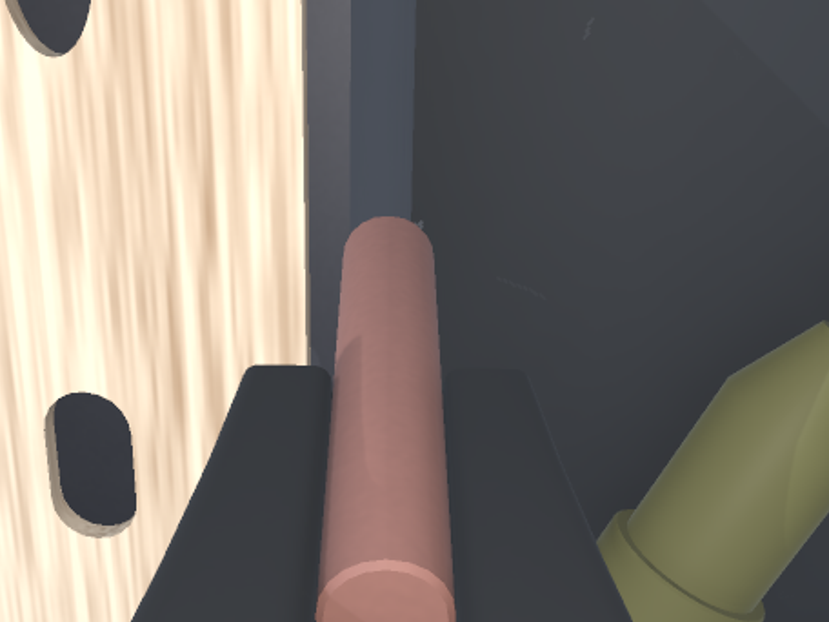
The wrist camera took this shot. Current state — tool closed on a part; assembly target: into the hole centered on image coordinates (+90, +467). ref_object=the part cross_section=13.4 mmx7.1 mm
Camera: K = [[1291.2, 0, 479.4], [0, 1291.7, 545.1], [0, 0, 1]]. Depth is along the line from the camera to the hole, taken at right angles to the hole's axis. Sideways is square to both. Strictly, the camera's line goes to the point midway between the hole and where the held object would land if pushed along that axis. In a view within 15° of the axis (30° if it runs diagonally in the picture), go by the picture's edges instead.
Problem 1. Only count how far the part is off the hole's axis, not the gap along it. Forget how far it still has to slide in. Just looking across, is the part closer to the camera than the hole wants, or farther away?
closer

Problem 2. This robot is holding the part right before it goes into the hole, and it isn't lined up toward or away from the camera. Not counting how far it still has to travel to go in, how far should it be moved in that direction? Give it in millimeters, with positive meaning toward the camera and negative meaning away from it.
-28.4 mm

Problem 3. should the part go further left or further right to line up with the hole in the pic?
further left

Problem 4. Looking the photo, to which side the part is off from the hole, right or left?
Right

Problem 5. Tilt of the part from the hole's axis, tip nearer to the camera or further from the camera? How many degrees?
6 deg nearer

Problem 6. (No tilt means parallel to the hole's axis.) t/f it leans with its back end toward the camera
false

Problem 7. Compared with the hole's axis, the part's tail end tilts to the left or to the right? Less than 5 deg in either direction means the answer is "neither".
right

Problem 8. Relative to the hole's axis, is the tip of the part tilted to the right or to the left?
left

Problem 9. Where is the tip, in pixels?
(388, 294)

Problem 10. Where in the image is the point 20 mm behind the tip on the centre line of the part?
(387, 423)

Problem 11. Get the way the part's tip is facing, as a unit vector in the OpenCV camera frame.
[-0.05, -0.59, 0.81]

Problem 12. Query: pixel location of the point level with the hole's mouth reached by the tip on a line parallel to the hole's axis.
(391, 284)

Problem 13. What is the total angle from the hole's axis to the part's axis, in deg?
11
